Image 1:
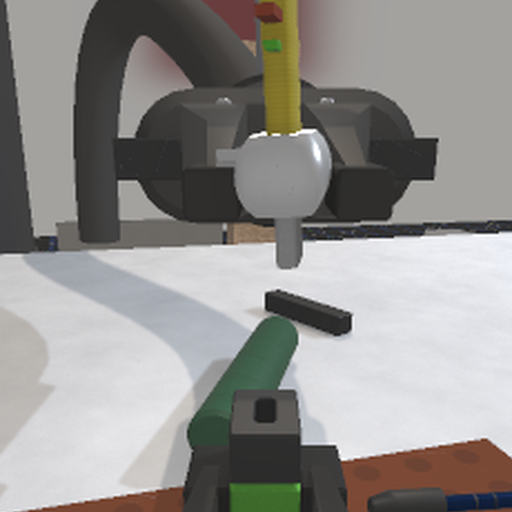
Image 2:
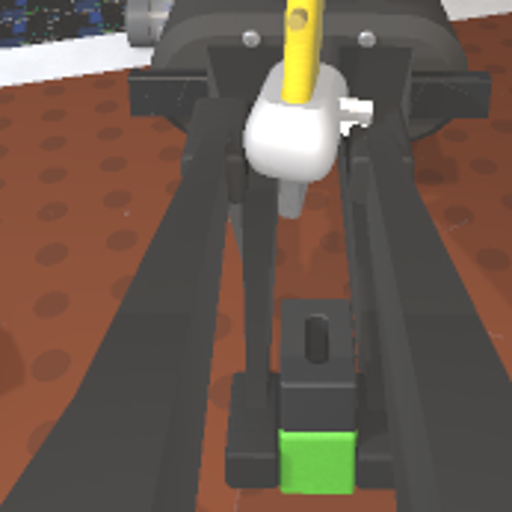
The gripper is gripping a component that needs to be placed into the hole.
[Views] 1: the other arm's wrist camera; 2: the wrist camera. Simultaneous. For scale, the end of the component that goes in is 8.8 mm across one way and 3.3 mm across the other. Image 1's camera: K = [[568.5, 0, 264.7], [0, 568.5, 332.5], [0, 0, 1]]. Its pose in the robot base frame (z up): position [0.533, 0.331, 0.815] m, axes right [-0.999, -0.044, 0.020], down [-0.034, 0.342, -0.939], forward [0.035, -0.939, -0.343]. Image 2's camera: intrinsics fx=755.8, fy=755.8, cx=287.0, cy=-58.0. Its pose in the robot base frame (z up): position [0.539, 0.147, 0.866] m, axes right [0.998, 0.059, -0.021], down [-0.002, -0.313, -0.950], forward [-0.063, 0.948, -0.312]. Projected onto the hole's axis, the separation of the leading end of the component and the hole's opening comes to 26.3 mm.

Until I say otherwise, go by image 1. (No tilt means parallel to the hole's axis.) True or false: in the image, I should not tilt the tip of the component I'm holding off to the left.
False
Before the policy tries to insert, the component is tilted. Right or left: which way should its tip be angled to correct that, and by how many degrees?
Left, 3.3 degrees
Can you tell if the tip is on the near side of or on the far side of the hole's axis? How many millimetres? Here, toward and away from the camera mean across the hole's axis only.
0.1 mm to the far side
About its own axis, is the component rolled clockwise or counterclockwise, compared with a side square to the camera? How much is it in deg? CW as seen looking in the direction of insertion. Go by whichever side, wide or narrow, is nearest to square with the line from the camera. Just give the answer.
8.0 degrees clockwise
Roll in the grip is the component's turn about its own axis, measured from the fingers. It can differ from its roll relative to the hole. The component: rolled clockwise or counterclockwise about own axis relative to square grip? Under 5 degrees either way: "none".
Clockwise
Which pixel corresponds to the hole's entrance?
[265, 409]
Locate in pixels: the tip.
[290, 261]
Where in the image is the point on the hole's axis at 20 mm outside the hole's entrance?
[265, 299]
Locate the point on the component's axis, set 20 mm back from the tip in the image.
[284, 128]
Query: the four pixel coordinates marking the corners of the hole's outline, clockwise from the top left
[254, 397], [275, 397], [276, 422], [254, 422]
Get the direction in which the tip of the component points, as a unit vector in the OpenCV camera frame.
[0.06, 0.93, 0.36]
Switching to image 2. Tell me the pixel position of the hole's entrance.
[317, 338]
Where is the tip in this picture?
[292, 200]
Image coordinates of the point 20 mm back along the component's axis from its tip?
[301, 79]
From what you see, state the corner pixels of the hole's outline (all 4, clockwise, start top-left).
[305, 315], [328, 315], [330, 362], [306, 362]
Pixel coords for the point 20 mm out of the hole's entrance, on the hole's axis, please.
[319, 235]
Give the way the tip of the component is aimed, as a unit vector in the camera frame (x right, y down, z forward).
[-0.06, 0.96, 0.29]
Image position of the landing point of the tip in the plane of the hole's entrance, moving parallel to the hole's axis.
[292, 338]
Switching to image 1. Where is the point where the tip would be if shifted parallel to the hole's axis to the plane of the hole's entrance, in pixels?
[287, 409]
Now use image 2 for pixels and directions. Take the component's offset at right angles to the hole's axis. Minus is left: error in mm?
-4.0 mm
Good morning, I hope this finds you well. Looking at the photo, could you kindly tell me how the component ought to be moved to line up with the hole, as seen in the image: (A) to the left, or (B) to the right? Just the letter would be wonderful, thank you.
B
